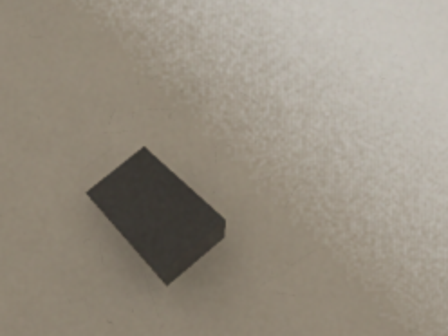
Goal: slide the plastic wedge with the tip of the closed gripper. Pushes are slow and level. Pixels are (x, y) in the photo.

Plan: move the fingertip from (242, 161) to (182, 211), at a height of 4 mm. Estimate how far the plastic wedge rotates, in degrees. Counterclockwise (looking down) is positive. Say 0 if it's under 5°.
0
